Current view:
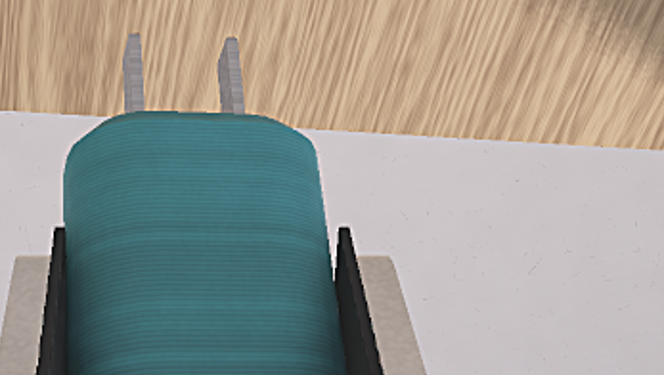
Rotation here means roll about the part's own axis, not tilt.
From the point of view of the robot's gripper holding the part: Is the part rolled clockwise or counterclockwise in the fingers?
Clockwise
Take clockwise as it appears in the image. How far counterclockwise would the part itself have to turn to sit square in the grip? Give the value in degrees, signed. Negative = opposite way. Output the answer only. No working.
9
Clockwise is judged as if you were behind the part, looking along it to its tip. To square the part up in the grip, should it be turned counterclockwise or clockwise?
Counterclockwise
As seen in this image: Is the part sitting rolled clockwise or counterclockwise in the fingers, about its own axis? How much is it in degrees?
9° clockwise
